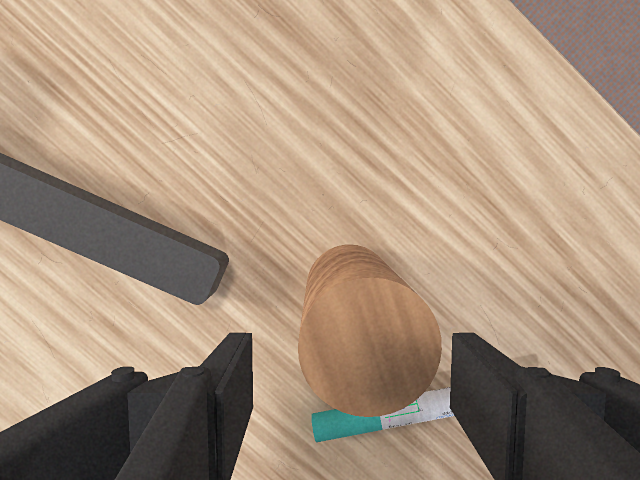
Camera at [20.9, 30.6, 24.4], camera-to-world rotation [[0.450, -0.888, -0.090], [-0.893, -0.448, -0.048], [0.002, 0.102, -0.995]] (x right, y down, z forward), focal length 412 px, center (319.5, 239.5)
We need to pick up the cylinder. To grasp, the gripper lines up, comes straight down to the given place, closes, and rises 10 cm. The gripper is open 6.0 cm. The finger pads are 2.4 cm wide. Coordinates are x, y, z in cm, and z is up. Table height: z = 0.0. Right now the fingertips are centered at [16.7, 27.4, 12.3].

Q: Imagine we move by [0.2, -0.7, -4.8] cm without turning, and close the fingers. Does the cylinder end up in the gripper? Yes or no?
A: Yes
